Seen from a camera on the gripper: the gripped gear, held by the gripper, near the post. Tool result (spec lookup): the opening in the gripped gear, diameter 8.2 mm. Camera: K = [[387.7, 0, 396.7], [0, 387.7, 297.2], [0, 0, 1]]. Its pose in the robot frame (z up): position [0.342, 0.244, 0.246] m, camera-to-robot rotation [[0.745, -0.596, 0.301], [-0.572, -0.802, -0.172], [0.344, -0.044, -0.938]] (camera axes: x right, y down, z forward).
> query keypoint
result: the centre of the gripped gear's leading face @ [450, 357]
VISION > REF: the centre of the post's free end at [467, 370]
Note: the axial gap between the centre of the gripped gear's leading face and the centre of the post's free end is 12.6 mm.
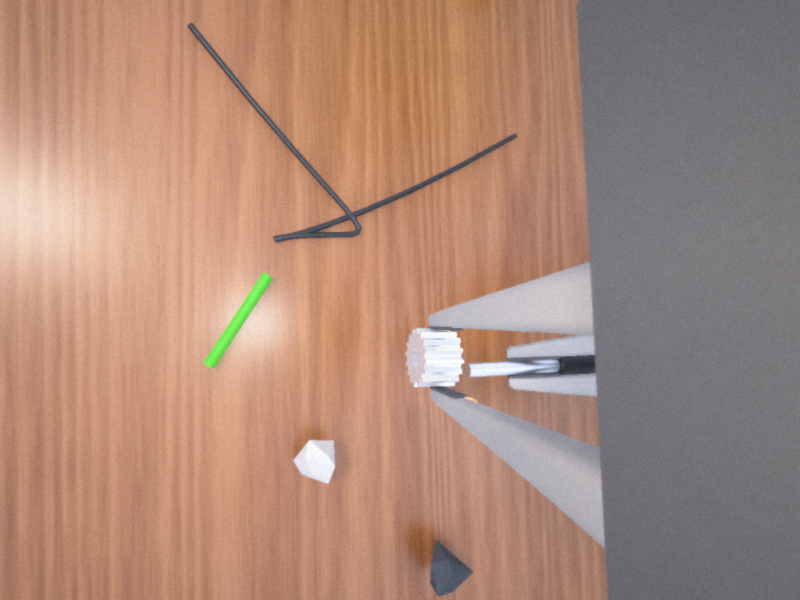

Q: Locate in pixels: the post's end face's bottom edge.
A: [467, 377]
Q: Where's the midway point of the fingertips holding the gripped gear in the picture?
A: [433, 357]
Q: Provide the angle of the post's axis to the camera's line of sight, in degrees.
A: 61.9 deg
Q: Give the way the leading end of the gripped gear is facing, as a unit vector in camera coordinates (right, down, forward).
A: [0.95, 0.04, 0.31]
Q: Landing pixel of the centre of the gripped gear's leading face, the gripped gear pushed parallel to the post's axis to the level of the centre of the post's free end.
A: [473, 356]
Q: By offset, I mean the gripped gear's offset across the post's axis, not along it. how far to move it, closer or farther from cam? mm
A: farther, 7.5 mm
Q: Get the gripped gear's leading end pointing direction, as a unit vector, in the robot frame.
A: [0.77, -0.63, 0.04]
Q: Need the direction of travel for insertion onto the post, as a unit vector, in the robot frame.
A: [0.80, -0.60, 0.03]
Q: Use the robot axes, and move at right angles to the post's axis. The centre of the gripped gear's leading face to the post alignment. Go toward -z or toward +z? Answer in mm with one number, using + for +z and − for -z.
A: -6.5
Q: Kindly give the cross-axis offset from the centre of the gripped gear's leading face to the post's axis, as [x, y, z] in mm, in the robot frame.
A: [-4.4, -6.2, -6.5]
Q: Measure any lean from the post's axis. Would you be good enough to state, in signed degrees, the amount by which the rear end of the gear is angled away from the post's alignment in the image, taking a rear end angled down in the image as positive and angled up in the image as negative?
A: -2.0°
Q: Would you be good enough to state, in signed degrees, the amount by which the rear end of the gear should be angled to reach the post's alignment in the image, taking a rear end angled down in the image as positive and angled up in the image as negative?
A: +2.0°
